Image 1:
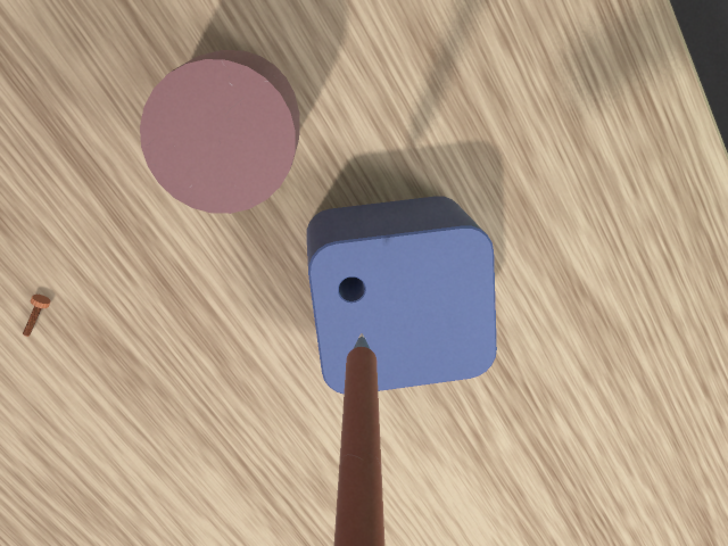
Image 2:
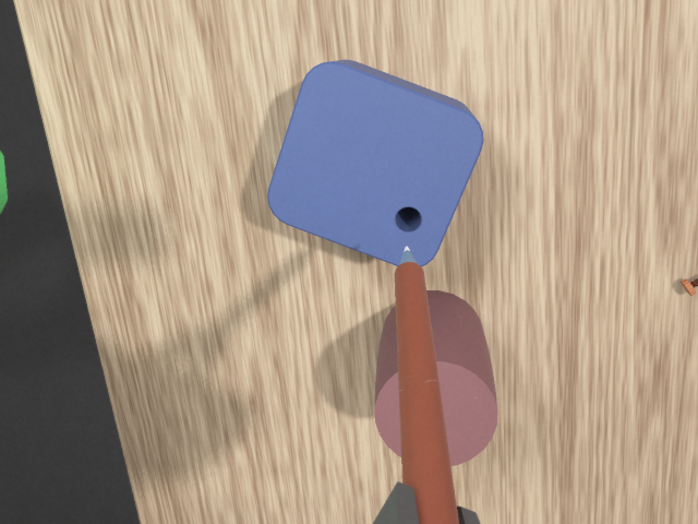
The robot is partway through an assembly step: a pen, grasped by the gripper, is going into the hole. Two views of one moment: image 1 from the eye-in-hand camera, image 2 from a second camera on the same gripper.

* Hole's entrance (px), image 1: [351, 289]
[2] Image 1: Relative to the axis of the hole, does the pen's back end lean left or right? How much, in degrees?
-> Left, 5°
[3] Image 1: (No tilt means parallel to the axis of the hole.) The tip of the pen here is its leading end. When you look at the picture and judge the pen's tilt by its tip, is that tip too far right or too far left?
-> The tip is too far right.
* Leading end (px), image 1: [361, 334]
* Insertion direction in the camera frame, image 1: [-0.10, -0.34, 0.94]
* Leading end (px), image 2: [406, 247]
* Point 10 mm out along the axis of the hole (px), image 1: [354, 300]
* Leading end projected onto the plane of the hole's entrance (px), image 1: [352, 291]
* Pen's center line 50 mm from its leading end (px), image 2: [414, 332]
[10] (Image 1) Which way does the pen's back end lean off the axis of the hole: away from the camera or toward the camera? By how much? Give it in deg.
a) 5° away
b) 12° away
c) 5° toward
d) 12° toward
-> c
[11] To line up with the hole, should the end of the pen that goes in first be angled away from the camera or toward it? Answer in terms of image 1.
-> toward
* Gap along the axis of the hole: 36 mm
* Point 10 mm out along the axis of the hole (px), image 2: [407, 227]
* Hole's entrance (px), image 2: [408, 220]
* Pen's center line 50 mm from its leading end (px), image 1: [360, 414]
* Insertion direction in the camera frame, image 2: [0.11, -0.32, 0.94]
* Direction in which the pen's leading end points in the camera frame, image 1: [0.00, -0.27, 0.96]
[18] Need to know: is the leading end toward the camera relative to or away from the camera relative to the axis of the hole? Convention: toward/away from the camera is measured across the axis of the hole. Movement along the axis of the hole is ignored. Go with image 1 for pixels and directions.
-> Away
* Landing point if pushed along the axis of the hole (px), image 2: [409, 218]
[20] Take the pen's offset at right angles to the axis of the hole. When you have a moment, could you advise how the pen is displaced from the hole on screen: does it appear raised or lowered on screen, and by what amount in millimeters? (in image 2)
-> Raised, 1 mm
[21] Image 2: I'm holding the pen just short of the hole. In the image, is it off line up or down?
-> up
